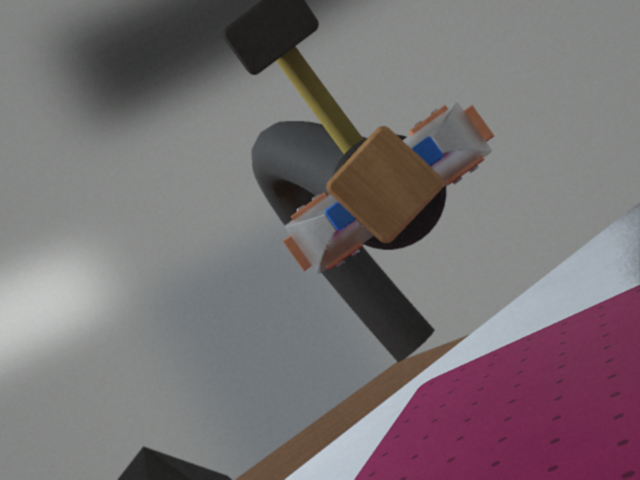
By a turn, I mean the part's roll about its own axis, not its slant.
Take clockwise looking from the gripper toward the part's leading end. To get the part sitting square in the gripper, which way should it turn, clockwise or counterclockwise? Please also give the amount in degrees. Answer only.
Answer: Counterclockwise, 11 degrees

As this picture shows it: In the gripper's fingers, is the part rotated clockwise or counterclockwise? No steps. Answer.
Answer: Counterclockwise
